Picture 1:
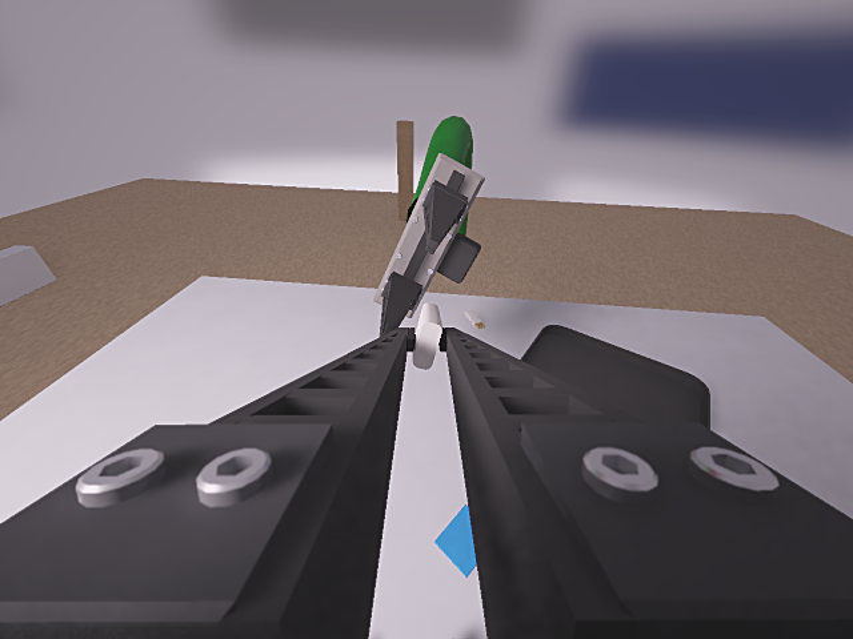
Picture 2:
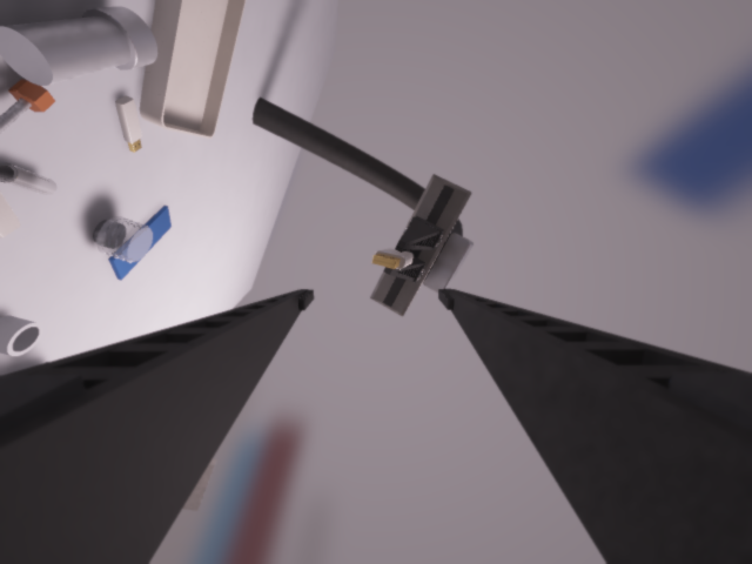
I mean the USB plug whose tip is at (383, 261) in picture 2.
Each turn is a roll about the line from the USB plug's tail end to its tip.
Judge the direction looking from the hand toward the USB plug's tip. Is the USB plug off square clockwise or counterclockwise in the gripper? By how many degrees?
Clockwise, 15°
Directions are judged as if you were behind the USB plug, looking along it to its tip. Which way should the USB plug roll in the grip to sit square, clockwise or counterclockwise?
Counterclockwise
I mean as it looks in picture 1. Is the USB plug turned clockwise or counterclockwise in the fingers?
Clockwise
